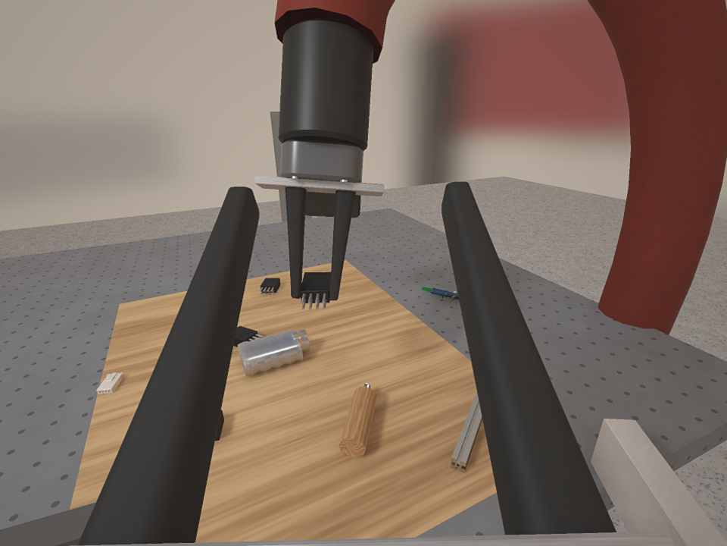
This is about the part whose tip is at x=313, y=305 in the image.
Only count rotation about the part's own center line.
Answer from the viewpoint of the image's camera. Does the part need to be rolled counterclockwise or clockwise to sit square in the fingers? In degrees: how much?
5° clockwise
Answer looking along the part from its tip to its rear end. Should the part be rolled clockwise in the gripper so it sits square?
Yes
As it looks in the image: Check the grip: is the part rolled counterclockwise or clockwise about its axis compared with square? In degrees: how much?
5° counterclockwise
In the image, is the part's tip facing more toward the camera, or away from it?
Toward
